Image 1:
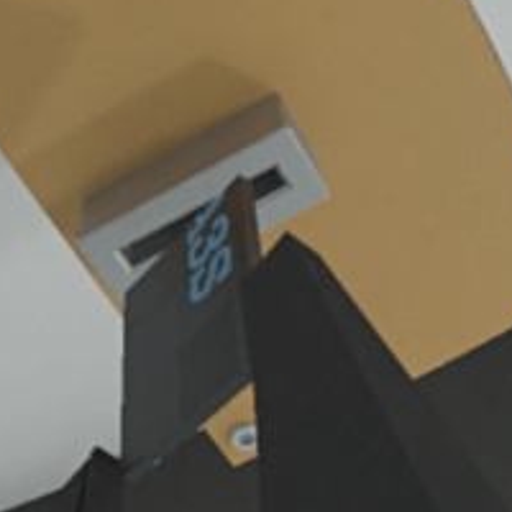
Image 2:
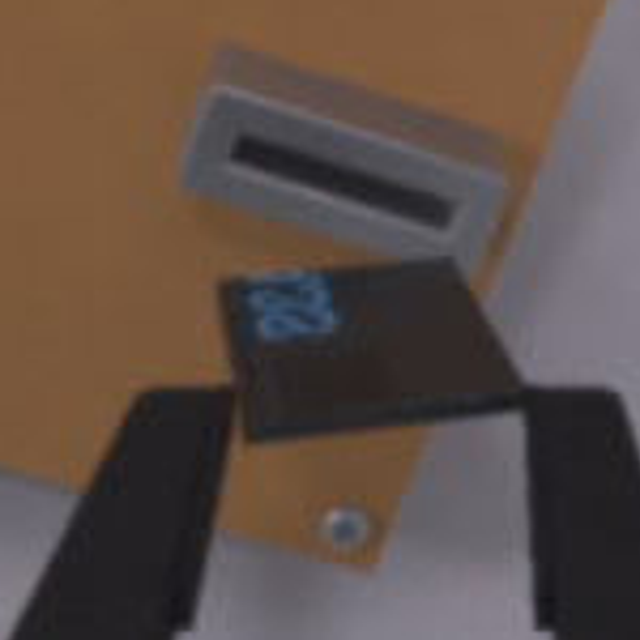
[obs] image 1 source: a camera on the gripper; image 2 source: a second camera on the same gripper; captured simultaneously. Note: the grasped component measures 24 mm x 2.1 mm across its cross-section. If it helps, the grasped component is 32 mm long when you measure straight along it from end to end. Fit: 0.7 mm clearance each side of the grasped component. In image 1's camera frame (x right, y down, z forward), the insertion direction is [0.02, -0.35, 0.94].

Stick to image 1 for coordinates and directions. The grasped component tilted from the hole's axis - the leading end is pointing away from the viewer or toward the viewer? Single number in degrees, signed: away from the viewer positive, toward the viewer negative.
-9
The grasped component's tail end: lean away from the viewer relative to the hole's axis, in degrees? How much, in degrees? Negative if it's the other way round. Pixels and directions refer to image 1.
9
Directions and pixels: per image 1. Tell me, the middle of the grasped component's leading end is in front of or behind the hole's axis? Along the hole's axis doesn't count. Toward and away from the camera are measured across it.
In front
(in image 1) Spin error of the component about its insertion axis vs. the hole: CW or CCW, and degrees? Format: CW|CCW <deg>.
CCW 22
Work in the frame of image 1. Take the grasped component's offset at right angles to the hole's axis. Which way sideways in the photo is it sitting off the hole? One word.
left
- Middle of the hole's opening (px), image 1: (201, 220)
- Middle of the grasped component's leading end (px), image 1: (185, 238)
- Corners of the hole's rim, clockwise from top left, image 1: (118, 252), (275, 167), (287, 187), (131, 270)
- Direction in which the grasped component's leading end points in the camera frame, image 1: [0.01, -0.49, 0.87]
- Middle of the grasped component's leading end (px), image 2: (334, 277)
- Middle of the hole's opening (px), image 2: (344, 186)
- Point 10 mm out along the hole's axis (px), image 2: (347, 227)
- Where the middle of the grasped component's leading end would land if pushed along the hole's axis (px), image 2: (332, 223)
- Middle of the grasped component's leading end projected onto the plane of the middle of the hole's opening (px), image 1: (183, 197)
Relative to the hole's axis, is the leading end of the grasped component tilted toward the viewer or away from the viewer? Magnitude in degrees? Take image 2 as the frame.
Away, 6°
